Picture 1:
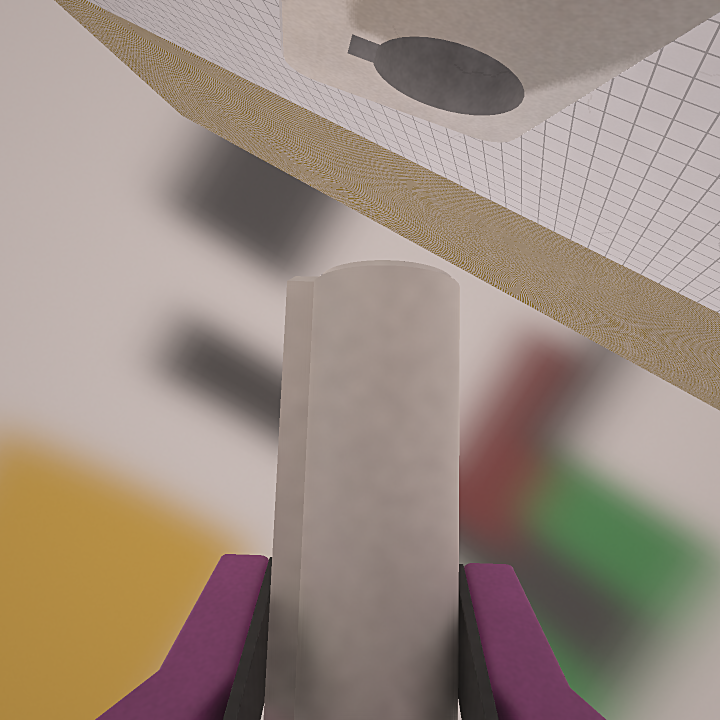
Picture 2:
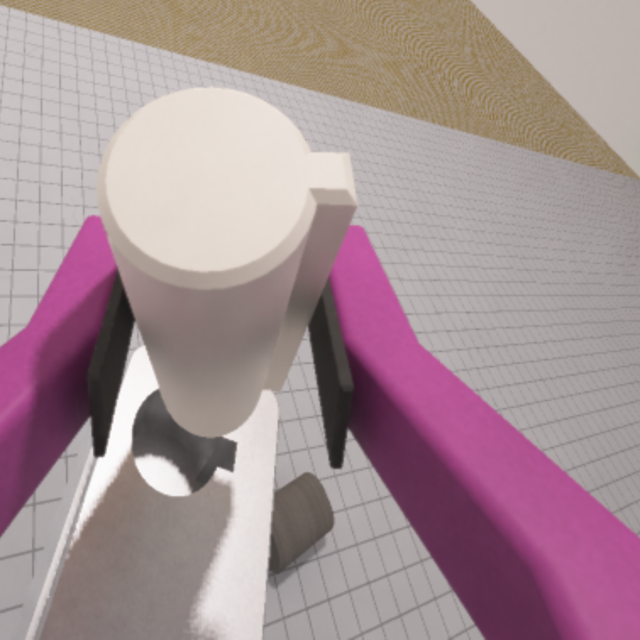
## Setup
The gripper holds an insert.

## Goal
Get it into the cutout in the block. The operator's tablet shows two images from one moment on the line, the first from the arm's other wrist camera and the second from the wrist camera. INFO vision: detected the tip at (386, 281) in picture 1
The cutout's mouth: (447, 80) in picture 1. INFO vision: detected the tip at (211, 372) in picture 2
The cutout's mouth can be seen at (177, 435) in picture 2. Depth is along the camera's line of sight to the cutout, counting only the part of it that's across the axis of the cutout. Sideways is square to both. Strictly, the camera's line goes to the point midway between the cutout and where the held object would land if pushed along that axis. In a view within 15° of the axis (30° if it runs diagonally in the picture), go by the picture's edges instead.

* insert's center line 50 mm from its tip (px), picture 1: (378, 594)
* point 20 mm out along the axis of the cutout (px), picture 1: (410, 202)
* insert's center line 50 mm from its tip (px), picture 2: (210, 300)
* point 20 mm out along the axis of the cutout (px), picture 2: (196, 400)
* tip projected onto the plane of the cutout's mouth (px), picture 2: (178, 436)
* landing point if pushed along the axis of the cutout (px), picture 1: (446, 80)
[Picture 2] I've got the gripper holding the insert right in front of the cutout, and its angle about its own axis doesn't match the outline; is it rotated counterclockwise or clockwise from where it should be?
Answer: It's rotated 11° counterclockwise from where it should be.
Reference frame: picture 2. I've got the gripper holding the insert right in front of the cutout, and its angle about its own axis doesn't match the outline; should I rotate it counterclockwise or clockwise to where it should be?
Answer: Rotate it 11° clockwise.
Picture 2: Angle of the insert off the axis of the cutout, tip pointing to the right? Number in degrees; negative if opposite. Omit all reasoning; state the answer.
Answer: 6
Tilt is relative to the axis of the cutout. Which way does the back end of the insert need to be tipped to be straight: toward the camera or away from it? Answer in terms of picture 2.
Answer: The back end needs to be tipped away from the camera.
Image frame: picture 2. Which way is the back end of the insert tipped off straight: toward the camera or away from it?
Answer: The back end is tipped toward the camera.
